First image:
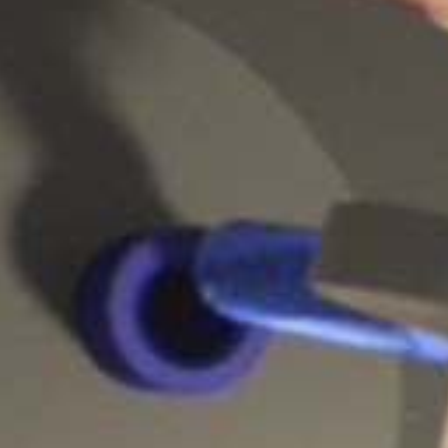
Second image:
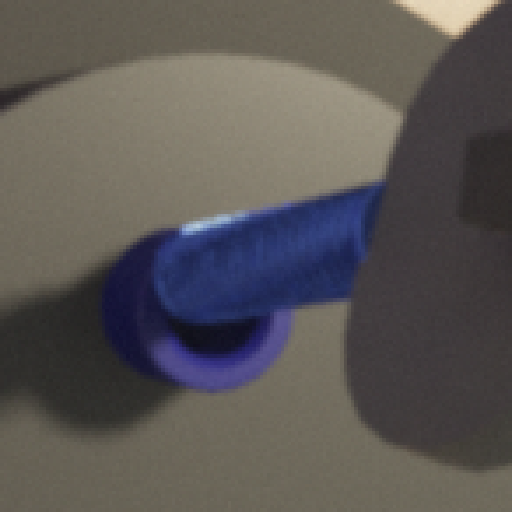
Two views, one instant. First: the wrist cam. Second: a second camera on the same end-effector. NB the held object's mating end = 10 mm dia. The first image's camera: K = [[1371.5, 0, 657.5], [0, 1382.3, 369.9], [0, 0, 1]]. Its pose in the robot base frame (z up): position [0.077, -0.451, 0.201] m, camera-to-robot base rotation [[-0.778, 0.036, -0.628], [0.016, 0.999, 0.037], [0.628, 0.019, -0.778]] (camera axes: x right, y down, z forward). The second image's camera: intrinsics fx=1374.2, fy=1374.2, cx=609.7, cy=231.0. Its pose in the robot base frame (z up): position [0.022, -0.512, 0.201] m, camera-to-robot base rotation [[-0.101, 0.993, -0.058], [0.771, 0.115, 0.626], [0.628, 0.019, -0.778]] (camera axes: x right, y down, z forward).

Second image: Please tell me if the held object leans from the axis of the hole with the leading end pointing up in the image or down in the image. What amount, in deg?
9.6° down
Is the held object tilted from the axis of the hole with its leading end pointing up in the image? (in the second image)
no
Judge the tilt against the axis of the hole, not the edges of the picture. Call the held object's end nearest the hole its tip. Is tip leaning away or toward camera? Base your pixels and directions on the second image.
toward
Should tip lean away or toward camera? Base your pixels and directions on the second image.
away
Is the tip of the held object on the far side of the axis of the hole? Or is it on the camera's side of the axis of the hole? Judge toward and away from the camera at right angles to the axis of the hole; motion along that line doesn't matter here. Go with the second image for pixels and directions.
camera's side
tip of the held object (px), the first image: (236, 267)
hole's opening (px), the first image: (193, 309)
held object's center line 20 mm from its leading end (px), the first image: (354, 287)
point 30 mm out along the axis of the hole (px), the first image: (323, 304)
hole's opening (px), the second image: (219, 310)
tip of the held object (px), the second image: (195, 275)
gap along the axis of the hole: 2.9 mm
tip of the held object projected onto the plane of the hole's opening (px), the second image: (185, 274)
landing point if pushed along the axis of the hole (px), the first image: (225, 268)
